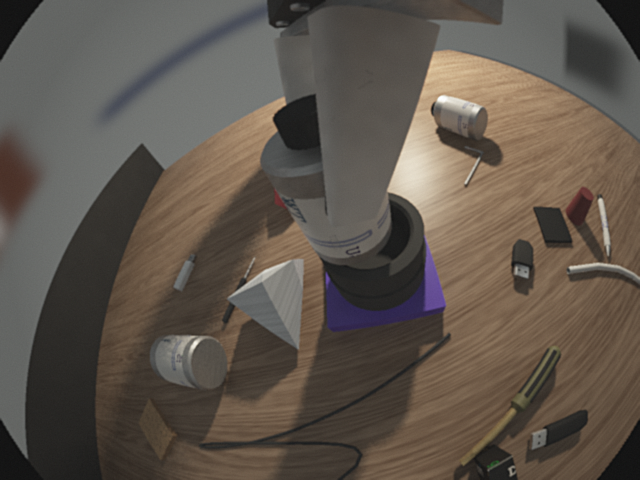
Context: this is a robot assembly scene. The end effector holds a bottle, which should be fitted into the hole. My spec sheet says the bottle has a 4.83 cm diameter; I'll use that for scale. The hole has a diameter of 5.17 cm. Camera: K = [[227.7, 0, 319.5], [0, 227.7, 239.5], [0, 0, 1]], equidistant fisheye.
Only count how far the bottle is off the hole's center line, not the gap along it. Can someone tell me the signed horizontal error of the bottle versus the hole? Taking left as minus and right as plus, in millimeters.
-10.2 mm

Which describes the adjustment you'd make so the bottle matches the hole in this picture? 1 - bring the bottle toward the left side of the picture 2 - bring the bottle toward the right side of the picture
2

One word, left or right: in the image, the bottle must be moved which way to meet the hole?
right

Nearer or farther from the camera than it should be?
nearer

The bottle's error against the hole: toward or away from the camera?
Toward

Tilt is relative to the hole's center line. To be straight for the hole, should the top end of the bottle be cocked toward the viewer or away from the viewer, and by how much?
Away from the viewer, 2°
